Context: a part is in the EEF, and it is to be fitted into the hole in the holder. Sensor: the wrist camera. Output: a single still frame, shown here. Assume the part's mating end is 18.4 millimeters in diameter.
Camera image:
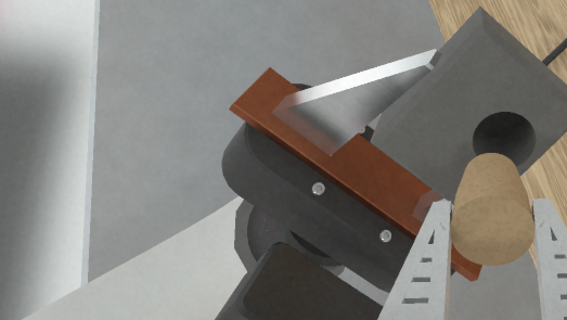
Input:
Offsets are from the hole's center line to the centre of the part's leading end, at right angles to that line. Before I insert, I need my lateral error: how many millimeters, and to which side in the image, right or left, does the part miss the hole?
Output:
5.2 mm, left
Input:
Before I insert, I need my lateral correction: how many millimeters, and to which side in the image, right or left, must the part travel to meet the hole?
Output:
5.2 mm, right
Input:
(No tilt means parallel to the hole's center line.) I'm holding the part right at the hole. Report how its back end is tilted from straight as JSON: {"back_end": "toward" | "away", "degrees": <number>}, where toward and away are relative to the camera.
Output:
{"back_end": "away", "degrees": 2}
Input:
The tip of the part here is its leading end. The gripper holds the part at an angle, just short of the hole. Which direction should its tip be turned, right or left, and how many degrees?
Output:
Left, 3 degrees
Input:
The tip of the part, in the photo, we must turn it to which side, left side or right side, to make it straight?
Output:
left
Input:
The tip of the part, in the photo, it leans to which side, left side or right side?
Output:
right
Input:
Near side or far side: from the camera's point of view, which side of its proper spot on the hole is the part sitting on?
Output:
Far side
